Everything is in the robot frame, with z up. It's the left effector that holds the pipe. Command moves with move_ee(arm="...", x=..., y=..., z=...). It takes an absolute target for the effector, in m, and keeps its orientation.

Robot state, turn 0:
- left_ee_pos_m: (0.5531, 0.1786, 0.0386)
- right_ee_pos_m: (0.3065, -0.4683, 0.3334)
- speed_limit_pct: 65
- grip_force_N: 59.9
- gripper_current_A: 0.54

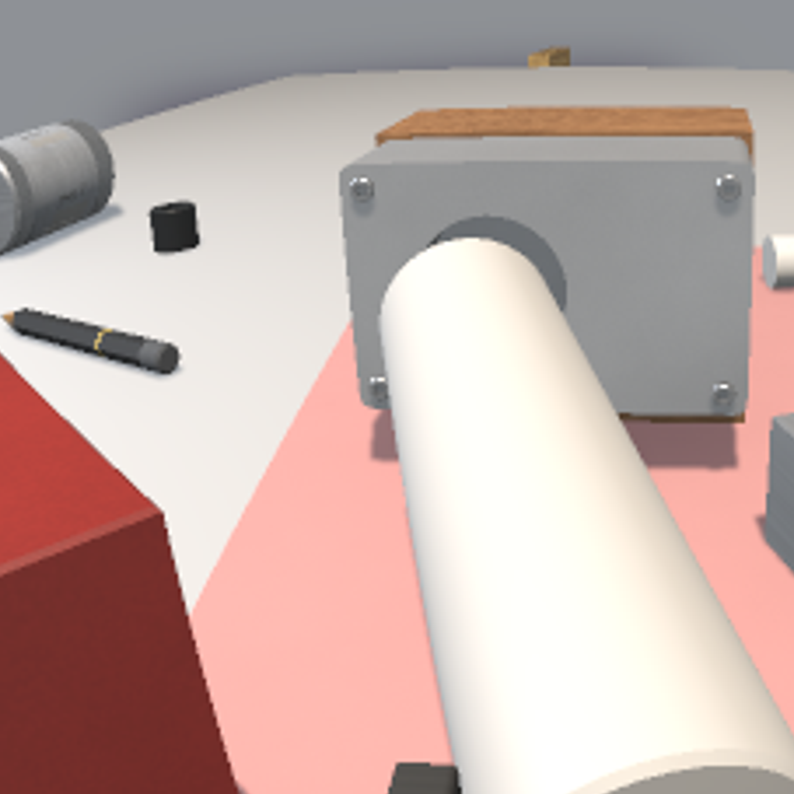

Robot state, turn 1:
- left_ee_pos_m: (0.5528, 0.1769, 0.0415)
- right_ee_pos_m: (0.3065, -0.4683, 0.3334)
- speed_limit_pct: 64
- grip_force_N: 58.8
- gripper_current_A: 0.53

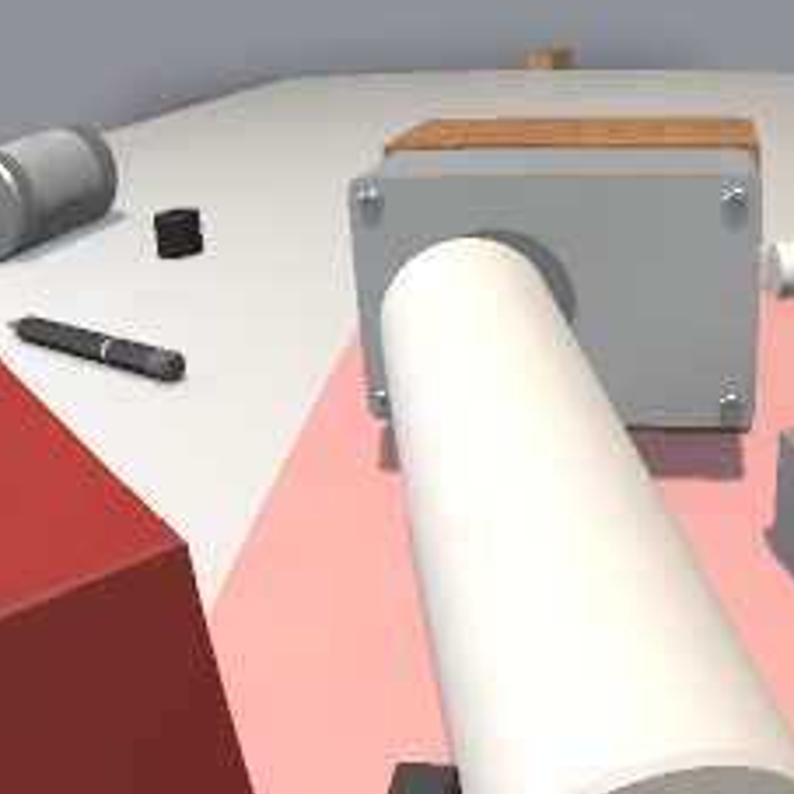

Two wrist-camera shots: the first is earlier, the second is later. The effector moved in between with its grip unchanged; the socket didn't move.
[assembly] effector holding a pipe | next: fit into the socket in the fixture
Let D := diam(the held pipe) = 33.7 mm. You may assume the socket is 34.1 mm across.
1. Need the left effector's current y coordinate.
0.1769
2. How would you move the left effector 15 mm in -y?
move_ee(arm="left", x=0.5528, y=0.1619, z=0.0415)
